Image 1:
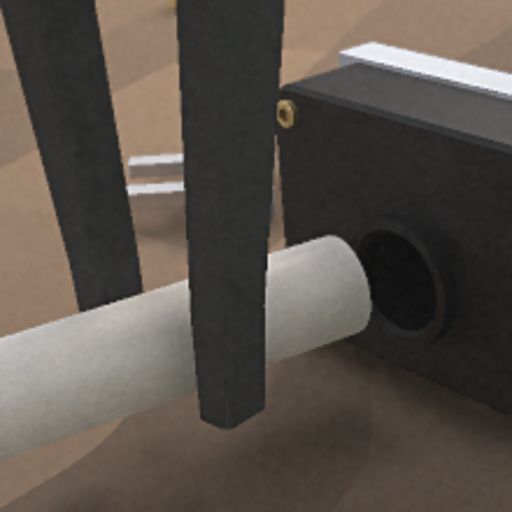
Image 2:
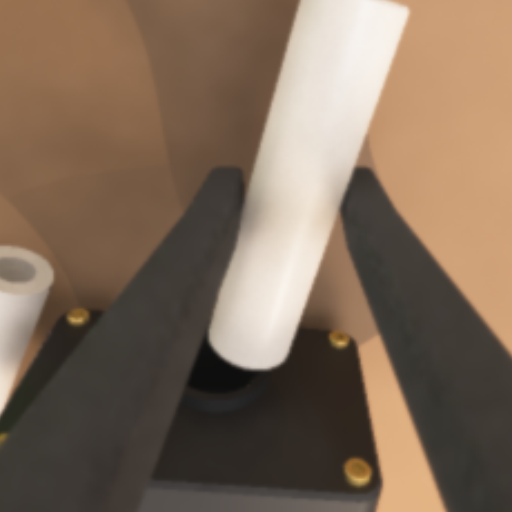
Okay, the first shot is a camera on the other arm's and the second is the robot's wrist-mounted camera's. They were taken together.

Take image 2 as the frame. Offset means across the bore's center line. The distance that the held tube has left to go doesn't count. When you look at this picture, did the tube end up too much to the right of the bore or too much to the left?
right

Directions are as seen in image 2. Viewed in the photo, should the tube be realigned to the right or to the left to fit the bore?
Left

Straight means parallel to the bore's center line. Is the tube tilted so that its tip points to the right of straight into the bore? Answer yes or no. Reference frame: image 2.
no

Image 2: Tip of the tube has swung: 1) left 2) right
1

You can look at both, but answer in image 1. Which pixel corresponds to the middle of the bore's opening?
[394, 284]

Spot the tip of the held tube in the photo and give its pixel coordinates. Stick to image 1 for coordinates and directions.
[341, 284]

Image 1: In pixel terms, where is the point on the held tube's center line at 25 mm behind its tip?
[224, 324]

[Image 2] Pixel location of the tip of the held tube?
[248, 339]

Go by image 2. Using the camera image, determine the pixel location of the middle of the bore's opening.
[217, 360]

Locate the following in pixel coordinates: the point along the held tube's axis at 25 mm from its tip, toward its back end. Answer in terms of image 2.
[277, 248]

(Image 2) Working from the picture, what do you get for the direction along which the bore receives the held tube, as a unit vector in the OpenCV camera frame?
[-0.11, 0.90, 0.41]

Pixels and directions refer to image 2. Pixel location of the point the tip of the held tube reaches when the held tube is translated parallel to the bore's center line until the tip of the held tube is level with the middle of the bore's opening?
[246, 363]

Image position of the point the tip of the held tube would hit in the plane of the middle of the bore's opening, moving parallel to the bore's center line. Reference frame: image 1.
[368, 272]
